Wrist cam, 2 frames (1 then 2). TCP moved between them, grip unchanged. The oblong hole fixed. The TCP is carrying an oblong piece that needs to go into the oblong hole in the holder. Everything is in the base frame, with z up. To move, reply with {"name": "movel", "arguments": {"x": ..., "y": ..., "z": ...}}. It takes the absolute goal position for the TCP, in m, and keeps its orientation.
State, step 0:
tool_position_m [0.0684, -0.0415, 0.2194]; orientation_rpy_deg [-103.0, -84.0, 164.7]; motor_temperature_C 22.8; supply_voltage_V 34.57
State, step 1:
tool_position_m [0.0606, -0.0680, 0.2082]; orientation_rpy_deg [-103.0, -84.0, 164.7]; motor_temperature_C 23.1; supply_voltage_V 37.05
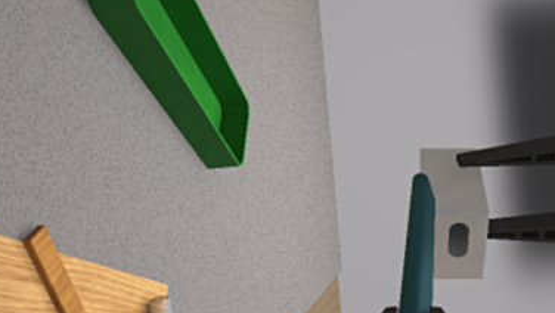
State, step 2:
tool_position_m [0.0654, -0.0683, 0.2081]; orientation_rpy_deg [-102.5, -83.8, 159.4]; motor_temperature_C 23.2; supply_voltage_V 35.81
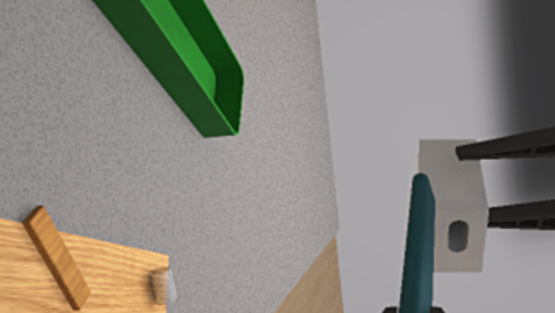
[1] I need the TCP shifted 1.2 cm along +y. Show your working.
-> Now at [0.0654, -0.0683, 0.2081]
Move by [0.0000, 0.0120, 0.0000]
x: 0.0654 + 0.0000 = 0.0654
y: -0.0683 + 0.0120 = -0.0563
z: 0.2081 + 0.0000 = 0.2081
Answer: {"name": "movel", "arguments": {"x": 0.0654, "y": -0.0563, "z": 0.2081}}
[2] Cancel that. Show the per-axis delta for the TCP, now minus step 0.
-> [-0.0030, -0.0268, -0.0113]
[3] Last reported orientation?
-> [-102.5, -83.8, 159.4]
